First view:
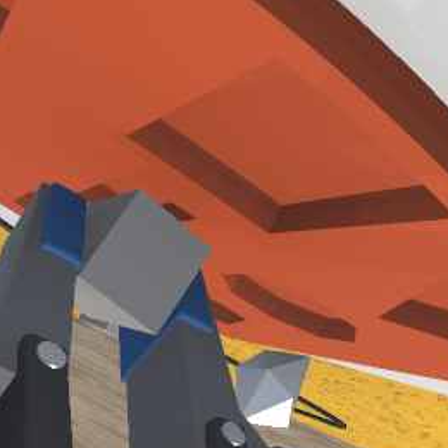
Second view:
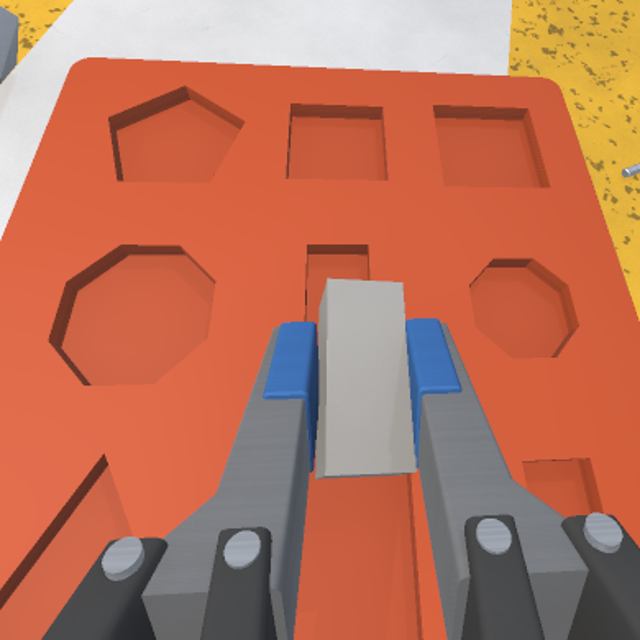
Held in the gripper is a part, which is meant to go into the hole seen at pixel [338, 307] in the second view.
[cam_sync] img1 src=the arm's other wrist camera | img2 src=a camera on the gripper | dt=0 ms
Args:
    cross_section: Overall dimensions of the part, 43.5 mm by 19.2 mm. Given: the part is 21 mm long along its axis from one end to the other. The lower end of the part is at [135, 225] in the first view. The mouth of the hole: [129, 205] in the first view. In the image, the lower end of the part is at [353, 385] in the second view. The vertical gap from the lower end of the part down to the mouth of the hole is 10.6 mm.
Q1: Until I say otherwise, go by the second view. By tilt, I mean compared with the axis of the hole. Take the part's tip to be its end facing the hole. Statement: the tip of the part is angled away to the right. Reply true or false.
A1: false
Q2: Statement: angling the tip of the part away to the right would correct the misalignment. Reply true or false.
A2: true
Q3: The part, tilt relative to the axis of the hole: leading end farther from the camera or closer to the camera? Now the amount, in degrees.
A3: 1° closer
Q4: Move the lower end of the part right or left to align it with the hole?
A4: left
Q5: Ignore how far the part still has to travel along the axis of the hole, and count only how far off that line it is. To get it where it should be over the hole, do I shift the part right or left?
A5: left
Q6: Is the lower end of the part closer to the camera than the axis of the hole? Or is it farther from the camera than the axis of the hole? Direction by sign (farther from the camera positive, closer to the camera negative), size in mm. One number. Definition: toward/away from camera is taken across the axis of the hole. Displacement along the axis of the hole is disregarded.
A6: -26
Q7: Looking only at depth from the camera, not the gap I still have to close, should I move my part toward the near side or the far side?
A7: Toward the far side.
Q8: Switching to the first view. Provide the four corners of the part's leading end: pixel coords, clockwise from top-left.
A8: [76, 207], [140, 188], [212, 249], [132, 253]
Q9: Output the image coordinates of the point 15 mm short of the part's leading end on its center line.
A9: [98, 279]
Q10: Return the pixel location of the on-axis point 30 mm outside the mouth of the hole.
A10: [76, 302]
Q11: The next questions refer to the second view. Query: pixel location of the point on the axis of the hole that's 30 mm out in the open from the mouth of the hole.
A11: [340, 265]
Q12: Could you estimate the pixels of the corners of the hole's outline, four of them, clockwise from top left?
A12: [307, 244], [368, 244], [374, 379], [302, 381]
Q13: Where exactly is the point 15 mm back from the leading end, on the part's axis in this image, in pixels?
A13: [364, 373]
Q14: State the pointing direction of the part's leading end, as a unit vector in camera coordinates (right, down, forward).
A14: [-0.22, 0.47, 0.85]
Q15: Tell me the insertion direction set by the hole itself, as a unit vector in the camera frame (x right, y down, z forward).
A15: [-0.09, 0.48, 0.87]
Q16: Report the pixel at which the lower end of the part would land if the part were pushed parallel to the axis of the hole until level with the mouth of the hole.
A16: [351, 393]
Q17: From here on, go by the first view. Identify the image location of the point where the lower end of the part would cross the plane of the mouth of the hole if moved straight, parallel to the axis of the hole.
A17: [156, 186]
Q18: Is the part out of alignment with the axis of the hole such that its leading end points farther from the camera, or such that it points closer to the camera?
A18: farther
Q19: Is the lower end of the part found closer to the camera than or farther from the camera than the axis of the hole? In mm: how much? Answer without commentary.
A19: 26 mm closer
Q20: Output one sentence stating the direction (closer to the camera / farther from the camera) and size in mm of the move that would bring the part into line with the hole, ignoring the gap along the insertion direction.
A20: Move it 26 mm farther from the camera.
